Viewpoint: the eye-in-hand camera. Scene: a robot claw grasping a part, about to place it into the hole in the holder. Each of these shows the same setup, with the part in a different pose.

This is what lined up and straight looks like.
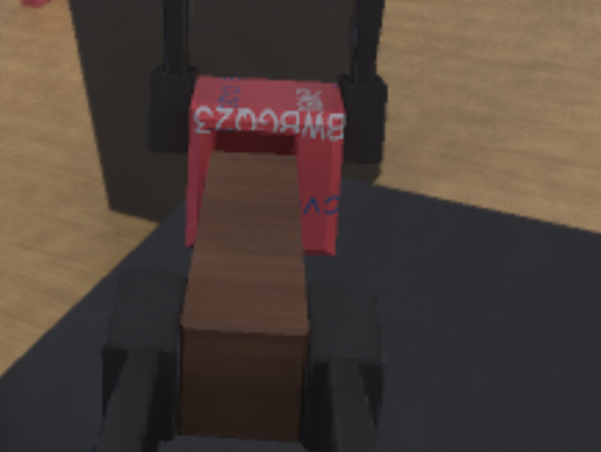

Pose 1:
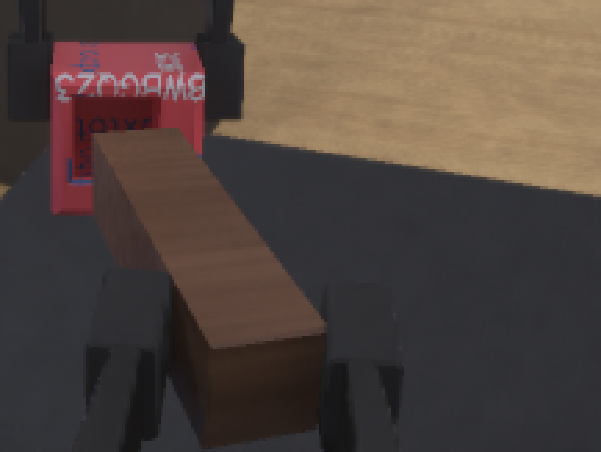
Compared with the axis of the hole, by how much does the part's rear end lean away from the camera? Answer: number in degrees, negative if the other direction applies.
+4

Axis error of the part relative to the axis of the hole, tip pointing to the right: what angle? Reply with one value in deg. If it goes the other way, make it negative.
-12

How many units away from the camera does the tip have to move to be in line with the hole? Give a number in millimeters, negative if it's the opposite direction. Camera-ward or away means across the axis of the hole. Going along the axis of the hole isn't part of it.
-0.6

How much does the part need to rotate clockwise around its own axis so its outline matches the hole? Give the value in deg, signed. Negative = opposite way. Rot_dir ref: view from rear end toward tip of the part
0
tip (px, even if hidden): (134, 168)
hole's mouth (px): (116, 140)
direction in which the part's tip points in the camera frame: [-0.30, -0.35, 0.89]
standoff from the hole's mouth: 15.3 mm

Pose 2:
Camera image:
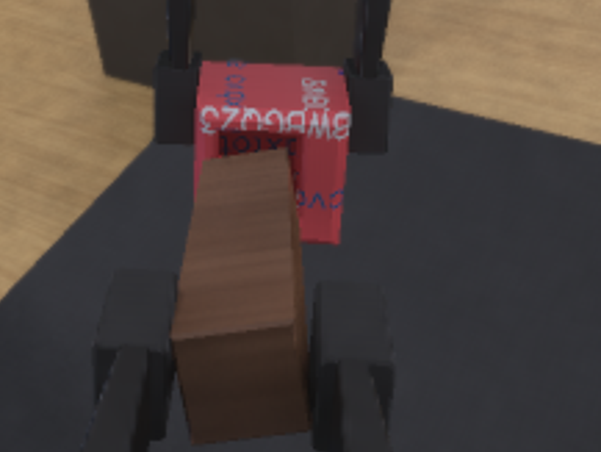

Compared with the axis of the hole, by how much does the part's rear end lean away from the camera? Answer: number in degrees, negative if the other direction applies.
-8

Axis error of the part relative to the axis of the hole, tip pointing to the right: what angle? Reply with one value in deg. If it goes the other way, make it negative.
+1

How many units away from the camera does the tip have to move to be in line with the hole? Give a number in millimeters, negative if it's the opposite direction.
+1.8

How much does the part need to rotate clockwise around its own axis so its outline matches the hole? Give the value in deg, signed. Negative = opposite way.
+12
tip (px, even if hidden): (251, 192)
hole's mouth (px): (258, 173)
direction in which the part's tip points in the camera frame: [0.06, -0.26, 0.96]
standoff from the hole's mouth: 11.5 mm
